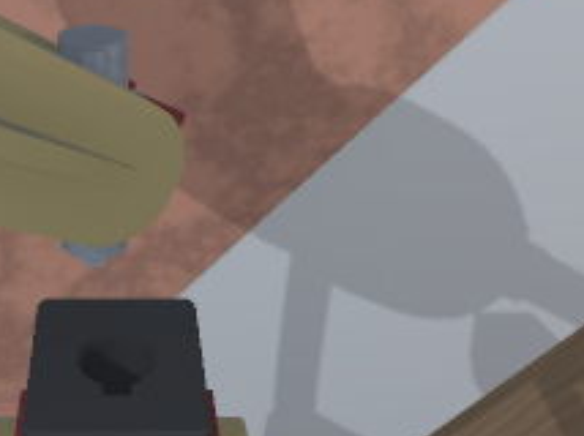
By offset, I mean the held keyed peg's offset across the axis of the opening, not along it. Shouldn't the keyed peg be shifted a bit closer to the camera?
Yes
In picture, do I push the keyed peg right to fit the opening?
Yes
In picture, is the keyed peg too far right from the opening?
No
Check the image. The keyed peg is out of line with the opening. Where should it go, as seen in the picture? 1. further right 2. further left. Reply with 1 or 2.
1
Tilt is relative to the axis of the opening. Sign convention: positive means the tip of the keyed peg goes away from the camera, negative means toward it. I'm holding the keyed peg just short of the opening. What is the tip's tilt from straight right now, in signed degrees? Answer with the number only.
-2
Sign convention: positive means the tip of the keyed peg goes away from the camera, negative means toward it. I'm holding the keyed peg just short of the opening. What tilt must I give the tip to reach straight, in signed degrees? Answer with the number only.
2
